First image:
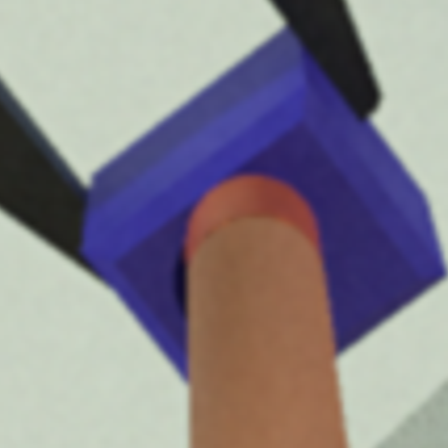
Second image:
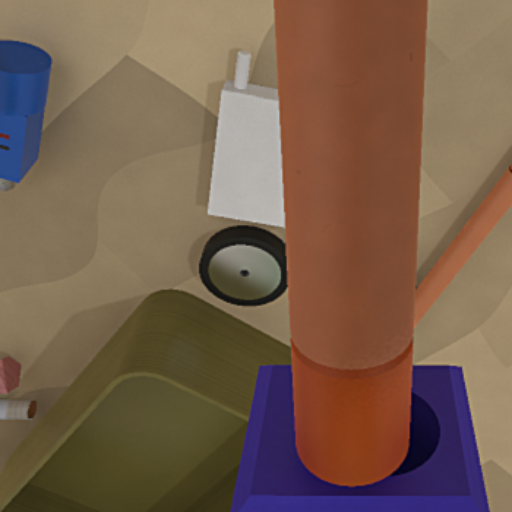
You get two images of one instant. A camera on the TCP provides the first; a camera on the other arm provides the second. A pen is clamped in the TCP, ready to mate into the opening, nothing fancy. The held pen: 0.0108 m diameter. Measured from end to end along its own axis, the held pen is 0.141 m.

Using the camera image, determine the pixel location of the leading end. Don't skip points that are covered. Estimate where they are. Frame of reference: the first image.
(252, 237)
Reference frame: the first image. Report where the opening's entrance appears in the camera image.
(242, 280)
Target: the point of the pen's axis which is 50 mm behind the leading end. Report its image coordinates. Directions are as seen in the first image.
(266, 428)
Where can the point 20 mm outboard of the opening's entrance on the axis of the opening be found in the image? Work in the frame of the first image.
(247, 351)
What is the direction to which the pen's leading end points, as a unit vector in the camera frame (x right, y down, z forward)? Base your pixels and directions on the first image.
[-0.01, -0.44, 0.90]
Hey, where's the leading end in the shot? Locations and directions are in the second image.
(352, 444)
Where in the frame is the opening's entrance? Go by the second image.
(381, 427)
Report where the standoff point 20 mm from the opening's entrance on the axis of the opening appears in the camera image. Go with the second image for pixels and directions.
(385, 256)
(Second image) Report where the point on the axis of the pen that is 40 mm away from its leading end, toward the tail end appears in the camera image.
(351, 33)
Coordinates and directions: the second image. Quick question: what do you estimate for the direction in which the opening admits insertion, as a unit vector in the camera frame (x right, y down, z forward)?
[0.00, 0.91, 0.41]
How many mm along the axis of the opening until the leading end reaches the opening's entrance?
0.3 mm
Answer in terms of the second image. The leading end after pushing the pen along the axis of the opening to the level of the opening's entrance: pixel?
(352, 447)
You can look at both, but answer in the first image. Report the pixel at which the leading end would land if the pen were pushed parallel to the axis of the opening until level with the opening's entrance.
(252, 236)
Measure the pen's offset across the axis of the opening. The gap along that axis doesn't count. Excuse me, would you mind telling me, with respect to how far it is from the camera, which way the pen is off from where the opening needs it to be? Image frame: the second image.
Too near the camera
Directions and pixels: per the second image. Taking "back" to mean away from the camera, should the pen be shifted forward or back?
back
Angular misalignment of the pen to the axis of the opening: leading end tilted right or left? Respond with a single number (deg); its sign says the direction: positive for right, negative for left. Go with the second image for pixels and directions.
0.0
